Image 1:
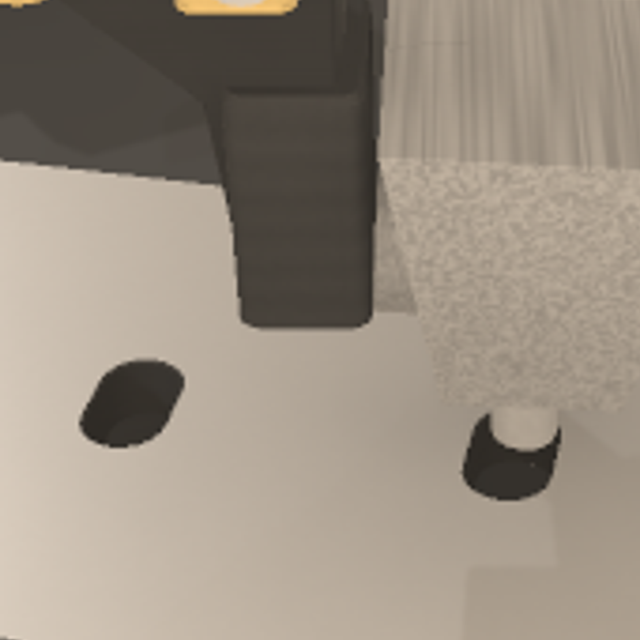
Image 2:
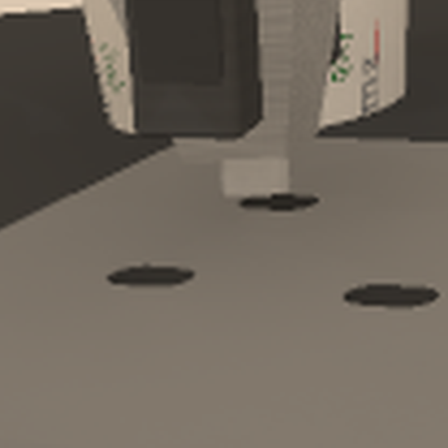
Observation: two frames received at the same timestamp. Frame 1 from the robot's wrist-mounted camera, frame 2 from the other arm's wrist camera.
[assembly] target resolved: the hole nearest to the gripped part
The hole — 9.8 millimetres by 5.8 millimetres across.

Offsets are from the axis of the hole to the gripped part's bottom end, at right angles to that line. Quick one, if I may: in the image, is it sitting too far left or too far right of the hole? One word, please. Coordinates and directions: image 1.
right

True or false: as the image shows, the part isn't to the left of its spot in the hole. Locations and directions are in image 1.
True

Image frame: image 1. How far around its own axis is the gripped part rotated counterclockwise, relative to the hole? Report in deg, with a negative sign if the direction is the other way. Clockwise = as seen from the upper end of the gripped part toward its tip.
+11

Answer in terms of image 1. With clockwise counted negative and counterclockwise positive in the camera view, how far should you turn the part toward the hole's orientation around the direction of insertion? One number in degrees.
-11°

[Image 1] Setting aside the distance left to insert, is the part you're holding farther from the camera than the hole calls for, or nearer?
Farther

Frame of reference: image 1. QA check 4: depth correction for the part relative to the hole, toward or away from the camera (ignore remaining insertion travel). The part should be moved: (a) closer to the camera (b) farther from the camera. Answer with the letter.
a
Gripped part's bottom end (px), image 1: (522, 414)
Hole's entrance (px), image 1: (512, 452)
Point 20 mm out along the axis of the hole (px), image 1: (520, 212)
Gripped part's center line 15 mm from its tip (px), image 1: (539, 233)
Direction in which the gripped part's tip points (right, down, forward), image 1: [-0.05, 0.81, 0.59]
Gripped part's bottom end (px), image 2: (256, 191)
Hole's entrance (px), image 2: (277, 202)
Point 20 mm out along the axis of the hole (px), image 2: (262, 40)
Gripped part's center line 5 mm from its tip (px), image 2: (251, 151)
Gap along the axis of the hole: 1.1 mm
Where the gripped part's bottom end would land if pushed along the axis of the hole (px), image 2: (257, 200)
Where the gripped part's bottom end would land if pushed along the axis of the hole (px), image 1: (522, 426)
